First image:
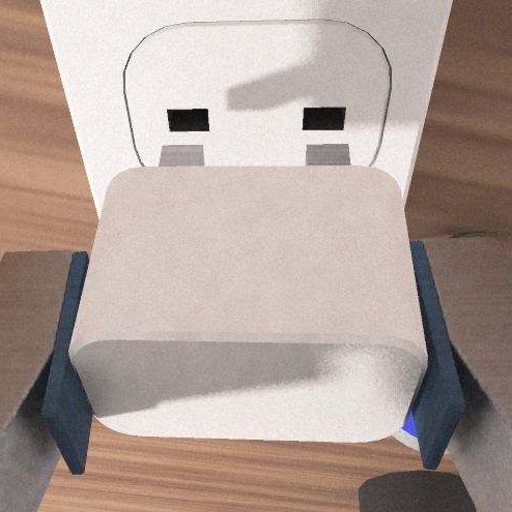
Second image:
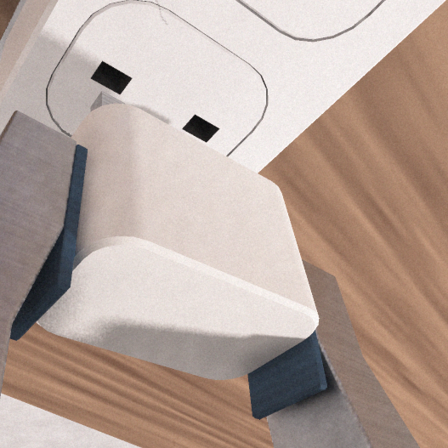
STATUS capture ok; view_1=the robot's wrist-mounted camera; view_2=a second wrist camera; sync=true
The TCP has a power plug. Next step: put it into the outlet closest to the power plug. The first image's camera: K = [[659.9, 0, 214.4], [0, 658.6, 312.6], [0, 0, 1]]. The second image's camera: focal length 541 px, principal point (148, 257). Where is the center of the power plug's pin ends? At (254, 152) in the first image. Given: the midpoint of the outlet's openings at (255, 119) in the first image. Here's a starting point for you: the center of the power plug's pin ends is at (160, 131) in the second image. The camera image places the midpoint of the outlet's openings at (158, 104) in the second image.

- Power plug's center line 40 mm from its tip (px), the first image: (246, 372)
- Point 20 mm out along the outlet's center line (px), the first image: (252, 204)
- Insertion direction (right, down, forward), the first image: [0.06, -0.79, 0.61]
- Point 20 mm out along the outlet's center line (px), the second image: (164, 172)
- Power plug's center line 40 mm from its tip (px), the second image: (178, 305)
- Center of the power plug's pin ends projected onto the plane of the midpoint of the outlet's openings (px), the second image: (157, 105)
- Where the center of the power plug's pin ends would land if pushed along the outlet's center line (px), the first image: (255, 119)
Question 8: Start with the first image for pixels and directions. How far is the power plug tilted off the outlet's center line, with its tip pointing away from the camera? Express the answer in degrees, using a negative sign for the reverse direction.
-0.4
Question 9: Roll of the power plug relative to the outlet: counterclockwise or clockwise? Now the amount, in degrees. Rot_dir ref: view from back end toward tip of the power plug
0.0 deg
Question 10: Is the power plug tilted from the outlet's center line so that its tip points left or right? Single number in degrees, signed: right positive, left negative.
0.1
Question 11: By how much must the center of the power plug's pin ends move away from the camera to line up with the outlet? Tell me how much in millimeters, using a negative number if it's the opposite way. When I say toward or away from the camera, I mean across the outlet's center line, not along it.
0.1
